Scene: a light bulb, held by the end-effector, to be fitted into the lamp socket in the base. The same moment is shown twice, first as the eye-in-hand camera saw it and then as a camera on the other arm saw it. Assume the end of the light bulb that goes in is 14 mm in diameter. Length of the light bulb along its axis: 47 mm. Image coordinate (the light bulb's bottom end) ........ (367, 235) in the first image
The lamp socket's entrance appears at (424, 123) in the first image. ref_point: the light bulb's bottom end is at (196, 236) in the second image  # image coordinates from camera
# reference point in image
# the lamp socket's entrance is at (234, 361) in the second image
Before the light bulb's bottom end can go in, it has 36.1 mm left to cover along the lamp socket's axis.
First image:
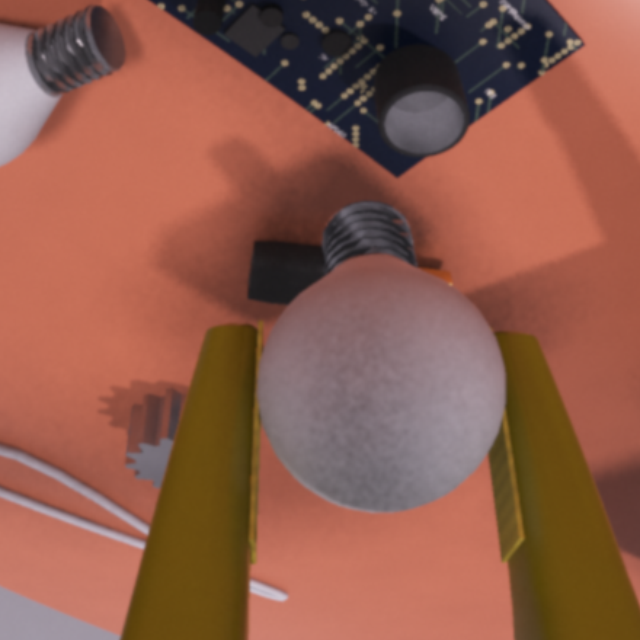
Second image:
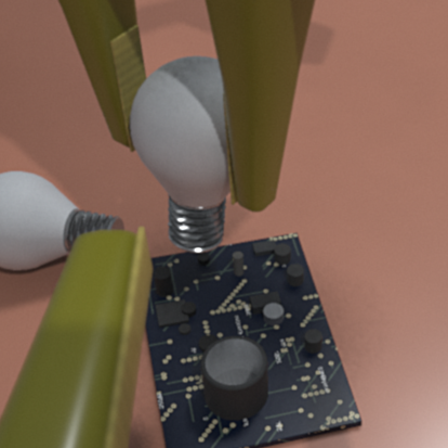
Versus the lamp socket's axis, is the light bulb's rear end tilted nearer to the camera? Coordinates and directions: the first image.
yes
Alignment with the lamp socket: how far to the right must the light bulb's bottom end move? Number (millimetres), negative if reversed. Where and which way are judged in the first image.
+12.2
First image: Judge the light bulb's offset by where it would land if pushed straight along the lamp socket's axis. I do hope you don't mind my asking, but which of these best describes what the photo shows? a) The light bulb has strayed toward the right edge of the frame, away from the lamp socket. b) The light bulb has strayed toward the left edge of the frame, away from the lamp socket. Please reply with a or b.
b
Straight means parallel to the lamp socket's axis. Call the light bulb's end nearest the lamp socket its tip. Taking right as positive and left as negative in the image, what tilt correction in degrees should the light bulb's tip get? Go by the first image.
2°
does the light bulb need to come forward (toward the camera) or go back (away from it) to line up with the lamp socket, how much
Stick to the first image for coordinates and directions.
back, 7.7 mm
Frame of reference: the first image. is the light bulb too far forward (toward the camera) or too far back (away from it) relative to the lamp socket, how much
too far forward, 7.7 mm
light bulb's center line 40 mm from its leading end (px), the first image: (386, 439)
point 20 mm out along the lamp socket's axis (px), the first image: (436, 192)
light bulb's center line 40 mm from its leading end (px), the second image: (200, 93)
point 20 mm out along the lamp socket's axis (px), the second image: (230, 314)
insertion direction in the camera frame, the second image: [-0.05, 0.68, 0.73]
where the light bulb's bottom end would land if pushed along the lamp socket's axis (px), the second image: (206, 327)
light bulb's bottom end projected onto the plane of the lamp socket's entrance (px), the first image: (356, 99)
